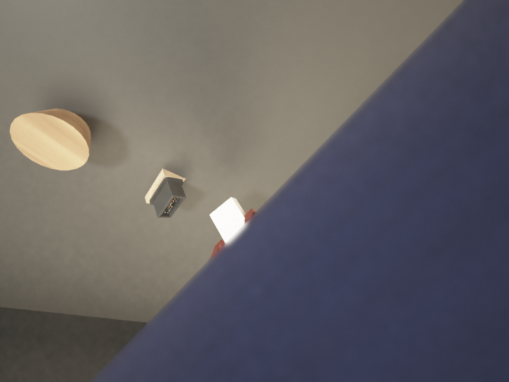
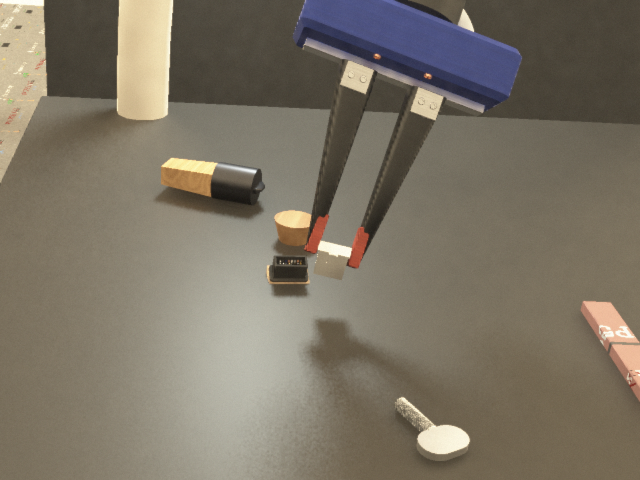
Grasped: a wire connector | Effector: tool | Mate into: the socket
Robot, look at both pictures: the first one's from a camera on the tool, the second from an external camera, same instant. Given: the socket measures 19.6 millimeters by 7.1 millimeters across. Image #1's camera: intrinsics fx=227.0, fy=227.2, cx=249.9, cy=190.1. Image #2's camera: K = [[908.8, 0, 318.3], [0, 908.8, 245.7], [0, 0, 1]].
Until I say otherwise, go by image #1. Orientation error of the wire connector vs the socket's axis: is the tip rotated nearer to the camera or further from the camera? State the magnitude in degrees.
nearer, 7°
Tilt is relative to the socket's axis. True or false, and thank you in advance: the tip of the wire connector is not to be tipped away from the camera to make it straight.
False
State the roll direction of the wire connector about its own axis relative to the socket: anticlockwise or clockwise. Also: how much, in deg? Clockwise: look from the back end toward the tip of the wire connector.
clockwise, 16°
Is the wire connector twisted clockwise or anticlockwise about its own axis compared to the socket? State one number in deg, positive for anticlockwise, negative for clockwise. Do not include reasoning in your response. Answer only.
-16
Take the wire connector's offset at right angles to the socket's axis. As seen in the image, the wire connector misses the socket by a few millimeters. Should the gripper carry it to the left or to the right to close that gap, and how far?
To the left, 30.2 mm
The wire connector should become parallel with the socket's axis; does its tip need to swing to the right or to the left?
right
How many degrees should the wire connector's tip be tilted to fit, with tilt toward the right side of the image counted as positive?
5°
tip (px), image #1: (222, 206)
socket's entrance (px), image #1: (171, 207)
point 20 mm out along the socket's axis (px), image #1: (180, 233)
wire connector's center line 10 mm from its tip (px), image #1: (230, 218)
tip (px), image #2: (328, 273)
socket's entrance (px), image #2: (290, 260)
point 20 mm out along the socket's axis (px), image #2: (294, 241)
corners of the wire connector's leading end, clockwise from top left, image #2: (314, 265), (343, 272), (341, 280), (312, 273)
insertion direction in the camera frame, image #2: [-0.14, 0.66, 0.74]
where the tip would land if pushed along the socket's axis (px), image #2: (324, 286)
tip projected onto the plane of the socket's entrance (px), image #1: (214, 190)
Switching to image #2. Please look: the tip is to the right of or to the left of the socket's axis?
right
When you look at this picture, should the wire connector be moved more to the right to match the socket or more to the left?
left
